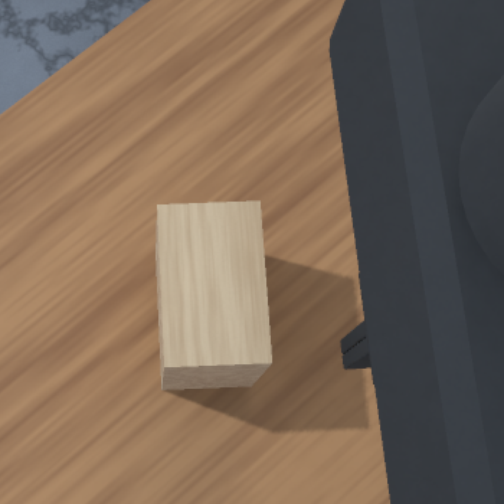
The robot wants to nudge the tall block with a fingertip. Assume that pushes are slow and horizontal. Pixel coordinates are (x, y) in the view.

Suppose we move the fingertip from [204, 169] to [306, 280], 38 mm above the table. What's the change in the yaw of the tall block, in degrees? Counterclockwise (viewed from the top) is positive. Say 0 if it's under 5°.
-40
